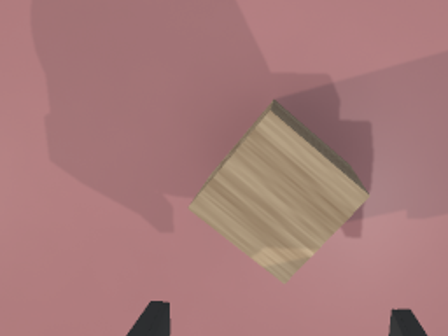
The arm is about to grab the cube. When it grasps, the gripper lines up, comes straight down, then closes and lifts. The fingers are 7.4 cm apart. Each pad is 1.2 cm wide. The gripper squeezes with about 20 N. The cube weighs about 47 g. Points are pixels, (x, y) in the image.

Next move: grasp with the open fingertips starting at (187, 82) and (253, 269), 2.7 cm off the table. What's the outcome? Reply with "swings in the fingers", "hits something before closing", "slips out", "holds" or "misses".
slips out
